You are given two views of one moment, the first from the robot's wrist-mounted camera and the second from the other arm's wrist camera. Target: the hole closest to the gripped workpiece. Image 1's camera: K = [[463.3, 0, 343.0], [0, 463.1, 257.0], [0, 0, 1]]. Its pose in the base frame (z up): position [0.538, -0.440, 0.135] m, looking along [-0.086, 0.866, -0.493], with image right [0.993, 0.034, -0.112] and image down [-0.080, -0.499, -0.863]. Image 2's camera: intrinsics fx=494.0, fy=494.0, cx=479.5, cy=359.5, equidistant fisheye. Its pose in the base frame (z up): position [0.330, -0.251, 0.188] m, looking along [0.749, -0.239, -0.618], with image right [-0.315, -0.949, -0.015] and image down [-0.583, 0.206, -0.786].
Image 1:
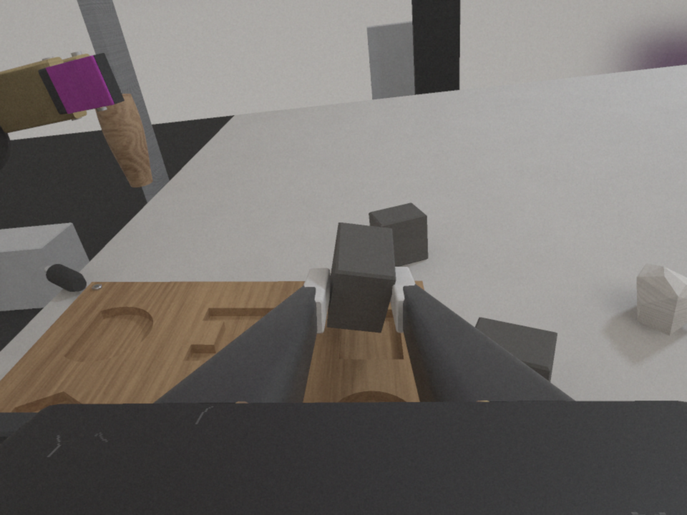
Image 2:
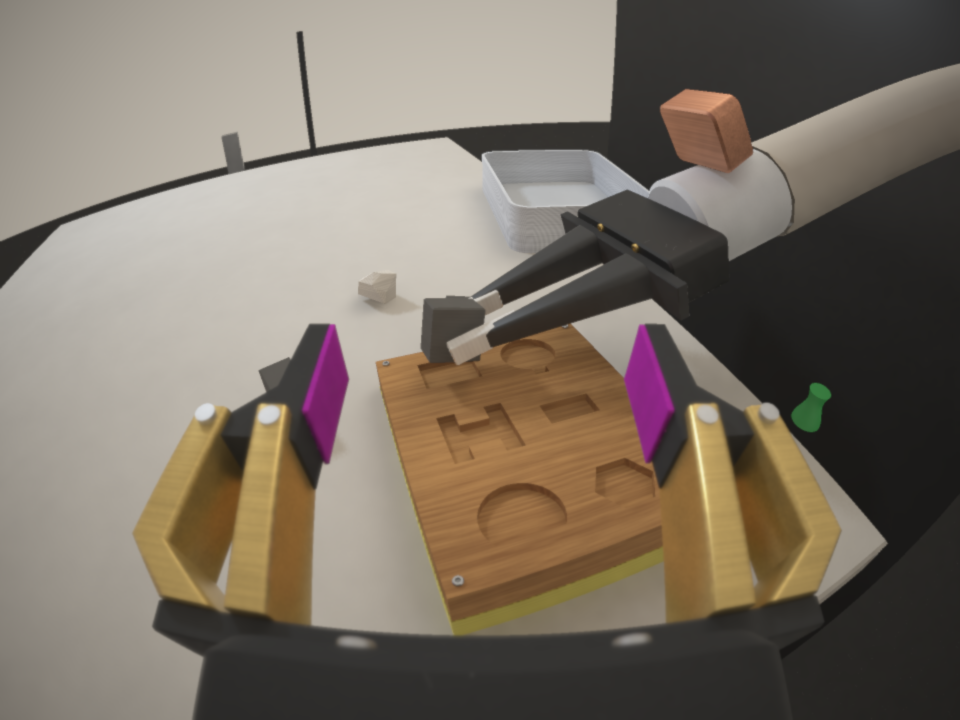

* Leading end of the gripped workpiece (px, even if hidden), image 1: (354, 304)
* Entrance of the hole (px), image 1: (370, 332)
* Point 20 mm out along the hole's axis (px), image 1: (370, 289)
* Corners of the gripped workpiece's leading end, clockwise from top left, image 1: (332, 278), (376, 283), (378, 332), (328, 327)
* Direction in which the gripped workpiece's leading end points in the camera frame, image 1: [-0.13, 0.74, 0.66]
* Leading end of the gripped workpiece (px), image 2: (449, 355)
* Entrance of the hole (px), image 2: (448, 370)
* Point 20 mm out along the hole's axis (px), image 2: (446, 338)
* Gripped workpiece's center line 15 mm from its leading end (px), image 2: (451, 328)
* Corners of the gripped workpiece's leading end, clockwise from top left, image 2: (422, 350), (467, 349), (477, 361), (430, 363)
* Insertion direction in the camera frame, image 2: [0.04, 0.83, 0.55]
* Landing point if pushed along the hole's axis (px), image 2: (451, 376)
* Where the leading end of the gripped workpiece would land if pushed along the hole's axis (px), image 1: (354, 332)

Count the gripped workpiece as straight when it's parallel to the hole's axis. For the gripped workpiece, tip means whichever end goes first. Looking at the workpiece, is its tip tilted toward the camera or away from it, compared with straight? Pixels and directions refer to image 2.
toward

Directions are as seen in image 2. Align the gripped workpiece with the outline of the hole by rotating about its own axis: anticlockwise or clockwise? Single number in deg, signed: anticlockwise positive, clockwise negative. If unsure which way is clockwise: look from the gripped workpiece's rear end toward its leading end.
-0.8

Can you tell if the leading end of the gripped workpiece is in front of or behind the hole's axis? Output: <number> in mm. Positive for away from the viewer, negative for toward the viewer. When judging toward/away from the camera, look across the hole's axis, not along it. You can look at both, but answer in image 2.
-6.2

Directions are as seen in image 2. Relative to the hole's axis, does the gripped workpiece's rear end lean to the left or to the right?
Right

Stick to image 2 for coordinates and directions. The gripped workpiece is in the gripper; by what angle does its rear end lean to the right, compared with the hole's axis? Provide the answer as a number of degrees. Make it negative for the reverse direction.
9.3
